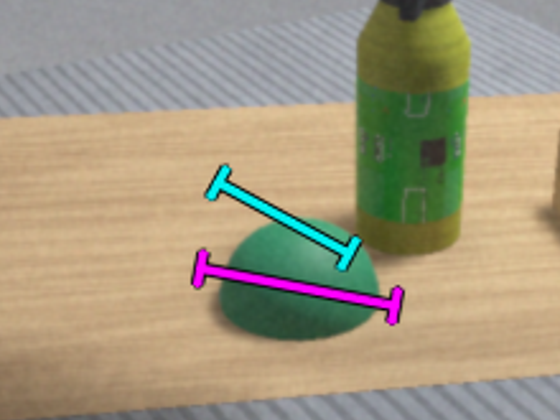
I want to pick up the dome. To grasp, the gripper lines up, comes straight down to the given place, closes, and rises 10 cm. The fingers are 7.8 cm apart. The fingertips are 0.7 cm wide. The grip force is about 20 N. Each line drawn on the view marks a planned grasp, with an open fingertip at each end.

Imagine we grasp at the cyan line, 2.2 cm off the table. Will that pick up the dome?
No
